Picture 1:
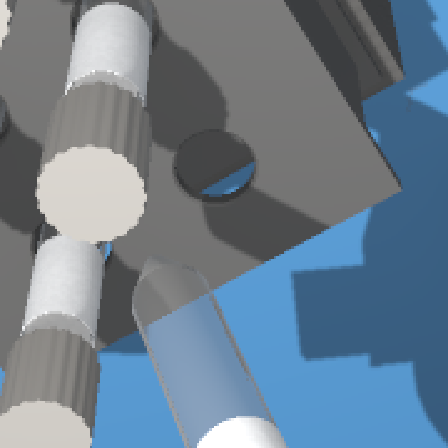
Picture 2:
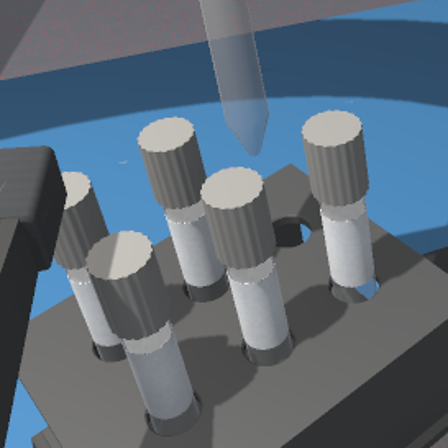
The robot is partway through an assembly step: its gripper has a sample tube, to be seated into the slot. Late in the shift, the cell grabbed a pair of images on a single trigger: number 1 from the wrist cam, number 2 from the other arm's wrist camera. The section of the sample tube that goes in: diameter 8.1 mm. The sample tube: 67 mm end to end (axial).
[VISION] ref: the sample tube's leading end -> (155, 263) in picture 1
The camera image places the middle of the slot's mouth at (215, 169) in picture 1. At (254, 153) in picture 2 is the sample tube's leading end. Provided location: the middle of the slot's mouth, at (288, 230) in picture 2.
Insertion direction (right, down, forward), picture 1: [0.00, -0.63, 0.78]

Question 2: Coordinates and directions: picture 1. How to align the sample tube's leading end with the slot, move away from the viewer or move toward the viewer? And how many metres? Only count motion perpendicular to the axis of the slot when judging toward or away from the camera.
0.0029 m away

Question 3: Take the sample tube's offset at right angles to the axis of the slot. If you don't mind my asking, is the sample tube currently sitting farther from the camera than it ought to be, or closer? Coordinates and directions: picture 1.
closer
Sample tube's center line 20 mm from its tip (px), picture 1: (202, 371)
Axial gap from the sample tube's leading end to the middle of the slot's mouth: 0.0260 m
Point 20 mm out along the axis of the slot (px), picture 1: (213, 259)
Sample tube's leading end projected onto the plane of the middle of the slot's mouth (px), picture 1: (163, 144)
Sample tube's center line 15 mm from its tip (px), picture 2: (239, 78)

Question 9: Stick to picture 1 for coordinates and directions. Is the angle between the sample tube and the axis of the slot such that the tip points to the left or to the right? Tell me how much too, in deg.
15° left

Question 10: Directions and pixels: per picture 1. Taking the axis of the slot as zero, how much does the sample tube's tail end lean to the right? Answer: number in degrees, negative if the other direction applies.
15
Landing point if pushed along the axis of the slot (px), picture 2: (275, 253)

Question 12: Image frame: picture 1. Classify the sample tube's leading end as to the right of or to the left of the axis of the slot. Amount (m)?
0.0061 m left

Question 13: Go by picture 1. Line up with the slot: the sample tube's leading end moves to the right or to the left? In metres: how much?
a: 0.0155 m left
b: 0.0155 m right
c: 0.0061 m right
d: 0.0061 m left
c

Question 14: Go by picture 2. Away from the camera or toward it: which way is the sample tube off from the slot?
toward

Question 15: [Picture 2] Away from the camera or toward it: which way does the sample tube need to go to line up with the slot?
away
